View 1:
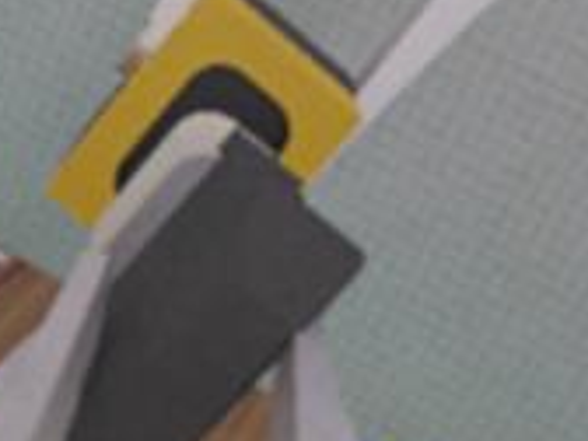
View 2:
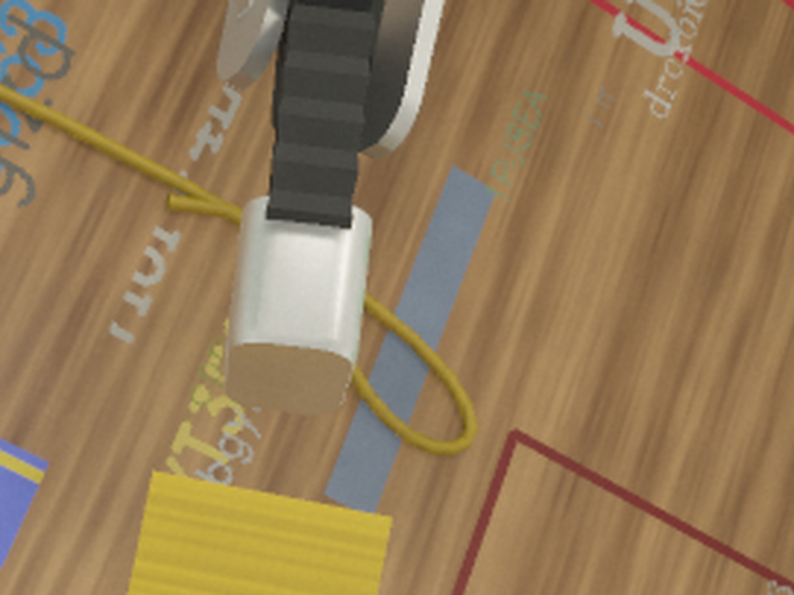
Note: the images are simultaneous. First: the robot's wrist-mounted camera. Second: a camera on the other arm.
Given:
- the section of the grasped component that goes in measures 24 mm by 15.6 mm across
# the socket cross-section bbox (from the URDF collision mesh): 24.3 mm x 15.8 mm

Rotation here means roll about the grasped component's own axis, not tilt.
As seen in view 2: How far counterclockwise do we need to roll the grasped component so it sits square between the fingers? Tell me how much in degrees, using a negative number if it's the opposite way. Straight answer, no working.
-29

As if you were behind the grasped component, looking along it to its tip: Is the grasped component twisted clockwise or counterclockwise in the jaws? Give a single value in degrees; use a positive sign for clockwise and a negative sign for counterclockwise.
29

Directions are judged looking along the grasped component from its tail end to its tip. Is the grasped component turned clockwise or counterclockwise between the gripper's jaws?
clockwise

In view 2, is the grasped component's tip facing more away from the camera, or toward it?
toward
